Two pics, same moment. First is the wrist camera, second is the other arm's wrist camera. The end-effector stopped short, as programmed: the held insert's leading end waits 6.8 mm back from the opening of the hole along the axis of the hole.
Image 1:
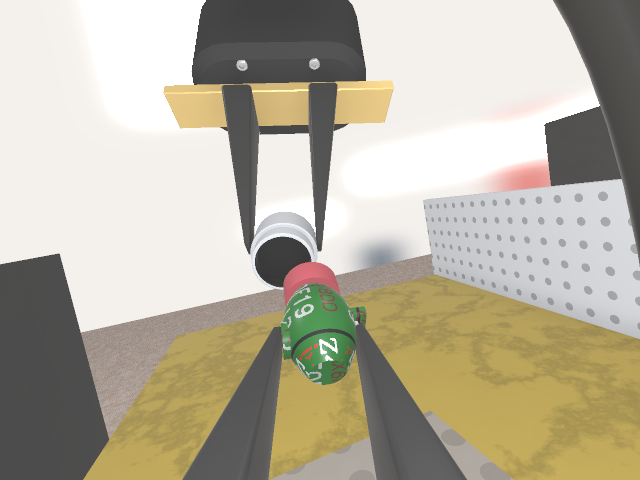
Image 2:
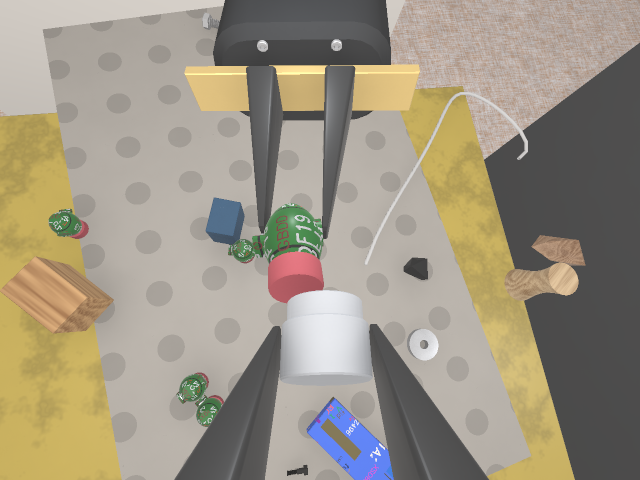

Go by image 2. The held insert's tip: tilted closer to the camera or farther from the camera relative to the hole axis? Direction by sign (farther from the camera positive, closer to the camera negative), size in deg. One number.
-12

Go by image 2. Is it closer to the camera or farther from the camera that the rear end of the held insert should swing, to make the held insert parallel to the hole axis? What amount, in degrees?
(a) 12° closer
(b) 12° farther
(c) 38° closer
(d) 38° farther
a

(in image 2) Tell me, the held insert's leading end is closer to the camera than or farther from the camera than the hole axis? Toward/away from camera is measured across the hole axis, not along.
Farther

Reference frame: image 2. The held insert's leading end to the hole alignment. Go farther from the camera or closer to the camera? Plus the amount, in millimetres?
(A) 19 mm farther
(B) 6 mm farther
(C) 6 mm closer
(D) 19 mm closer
C

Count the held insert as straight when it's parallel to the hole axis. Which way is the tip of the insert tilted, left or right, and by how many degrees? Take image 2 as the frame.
Right, 5 degrees

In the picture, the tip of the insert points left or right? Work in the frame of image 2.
right

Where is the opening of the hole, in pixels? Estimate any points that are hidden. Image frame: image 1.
(283, 262)

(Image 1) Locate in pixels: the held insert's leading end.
(309, 282)

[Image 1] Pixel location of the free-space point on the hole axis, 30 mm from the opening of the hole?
(278, 305)

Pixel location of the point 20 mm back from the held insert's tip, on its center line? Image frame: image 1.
(317, 321)

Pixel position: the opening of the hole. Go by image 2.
(324, 303)

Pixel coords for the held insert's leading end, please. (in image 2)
(296, 289)

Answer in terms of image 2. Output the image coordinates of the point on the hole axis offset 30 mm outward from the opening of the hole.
(323, 226)

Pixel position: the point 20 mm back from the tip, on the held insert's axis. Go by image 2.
(293, 247)

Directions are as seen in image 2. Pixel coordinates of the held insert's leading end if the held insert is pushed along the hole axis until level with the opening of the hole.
(296, 308)

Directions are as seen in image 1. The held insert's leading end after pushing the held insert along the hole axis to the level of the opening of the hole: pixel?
(309, 273)

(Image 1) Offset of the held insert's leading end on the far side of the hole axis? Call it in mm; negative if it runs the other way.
5

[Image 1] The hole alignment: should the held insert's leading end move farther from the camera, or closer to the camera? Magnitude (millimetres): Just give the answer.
5 mm closer
